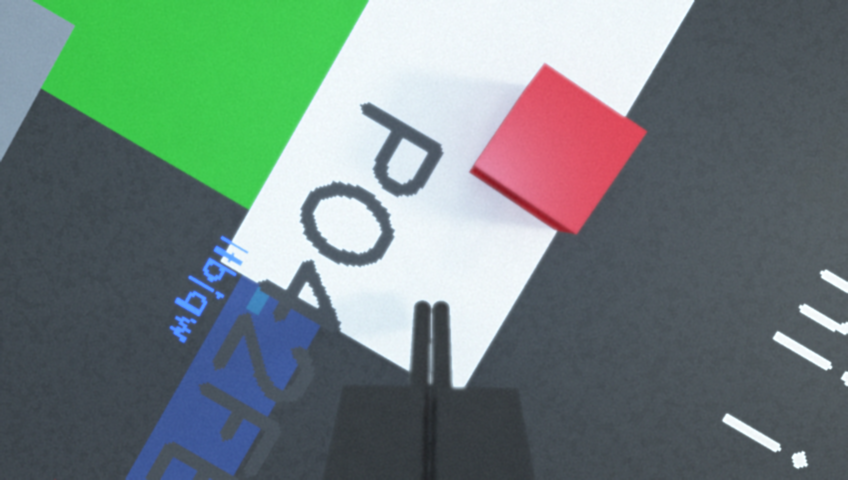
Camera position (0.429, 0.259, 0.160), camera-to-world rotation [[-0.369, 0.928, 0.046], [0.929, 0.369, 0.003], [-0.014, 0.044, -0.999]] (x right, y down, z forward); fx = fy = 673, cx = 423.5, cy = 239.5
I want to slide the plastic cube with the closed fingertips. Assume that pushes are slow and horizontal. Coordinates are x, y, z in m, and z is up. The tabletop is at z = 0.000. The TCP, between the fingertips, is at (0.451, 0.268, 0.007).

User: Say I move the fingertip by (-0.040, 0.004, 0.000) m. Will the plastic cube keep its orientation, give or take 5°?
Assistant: No

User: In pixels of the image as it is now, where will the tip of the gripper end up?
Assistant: (515, 159)

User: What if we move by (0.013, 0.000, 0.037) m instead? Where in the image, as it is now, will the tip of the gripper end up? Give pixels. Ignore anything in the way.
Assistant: (403, 418)

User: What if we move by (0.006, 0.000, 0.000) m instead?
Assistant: (422, 340)
